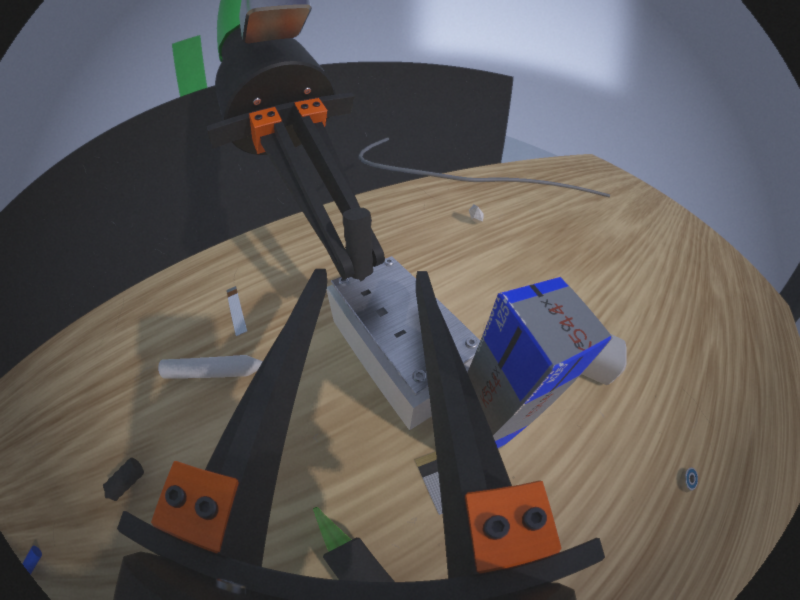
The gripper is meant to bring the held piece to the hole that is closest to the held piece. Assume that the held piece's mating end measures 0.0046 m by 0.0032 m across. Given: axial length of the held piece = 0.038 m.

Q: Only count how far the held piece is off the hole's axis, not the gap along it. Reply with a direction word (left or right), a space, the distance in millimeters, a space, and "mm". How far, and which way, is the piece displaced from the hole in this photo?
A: left 1.7 mm

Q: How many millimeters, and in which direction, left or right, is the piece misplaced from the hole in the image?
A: 1.7 mm, left

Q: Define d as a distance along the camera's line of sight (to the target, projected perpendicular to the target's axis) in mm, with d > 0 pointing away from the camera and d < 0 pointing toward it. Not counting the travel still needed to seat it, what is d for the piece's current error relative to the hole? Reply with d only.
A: 1.4

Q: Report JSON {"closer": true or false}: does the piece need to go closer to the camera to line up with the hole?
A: {"closer": true}
